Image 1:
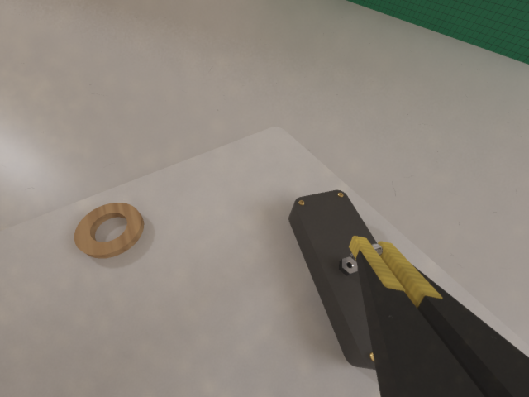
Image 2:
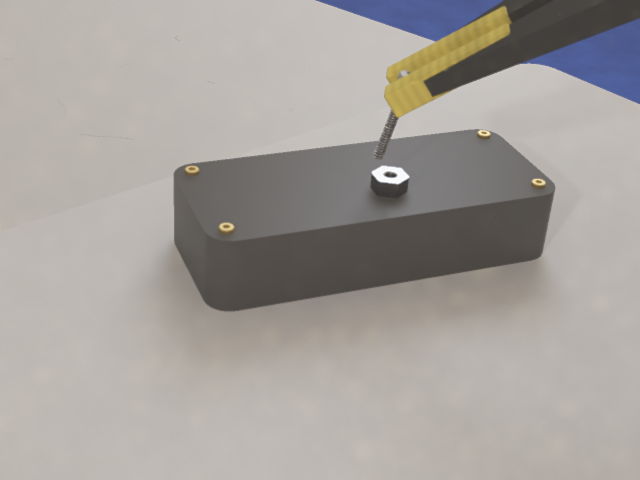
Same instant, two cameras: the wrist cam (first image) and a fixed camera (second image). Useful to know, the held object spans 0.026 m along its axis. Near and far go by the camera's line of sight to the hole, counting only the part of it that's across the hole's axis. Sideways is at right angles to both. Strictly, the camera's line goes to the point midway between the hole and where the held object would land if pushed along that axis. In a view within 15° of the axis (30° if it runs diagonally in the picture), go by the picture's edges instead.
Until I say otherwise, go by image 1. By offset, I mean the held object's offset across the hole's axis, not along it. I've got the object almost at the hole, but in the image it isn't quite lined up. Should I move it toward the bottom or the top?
bottom

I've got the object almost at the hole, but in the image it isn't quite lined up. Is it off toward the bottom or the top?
top

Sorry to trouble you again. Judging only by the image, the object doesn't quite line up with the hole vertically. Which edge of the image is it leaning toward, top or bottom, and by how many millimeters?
Top, 2.9 mm

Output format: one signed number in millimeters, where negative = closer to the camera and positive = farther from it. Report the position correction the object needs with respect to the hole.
-2.7

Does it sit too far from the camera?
Yes.

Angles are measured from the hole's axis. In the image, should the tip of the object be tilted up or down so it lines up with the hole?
down

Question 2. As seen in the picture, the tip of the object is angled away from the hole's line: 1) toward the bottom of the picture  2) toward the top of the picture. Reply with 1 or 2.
2

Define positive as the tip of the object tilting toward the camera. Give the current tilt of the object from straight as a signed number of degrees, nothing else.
-10
